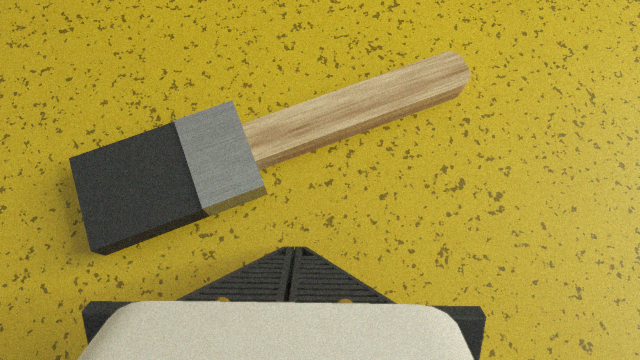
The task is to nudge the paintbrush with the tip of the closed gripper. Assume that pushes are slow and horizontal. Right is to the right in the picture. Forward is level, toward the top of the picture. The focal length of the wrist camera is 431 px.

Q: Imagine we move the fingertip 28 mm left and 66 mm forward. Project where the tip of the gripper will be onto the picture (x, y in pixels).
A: (234, 107)

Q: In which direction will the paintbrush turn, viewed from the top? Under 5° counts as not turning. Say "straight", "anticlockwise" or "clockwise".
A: clockwise

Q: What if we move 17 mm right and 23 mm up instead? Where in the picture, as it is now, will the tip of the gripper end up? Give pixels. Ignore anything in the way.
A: (340, 247)
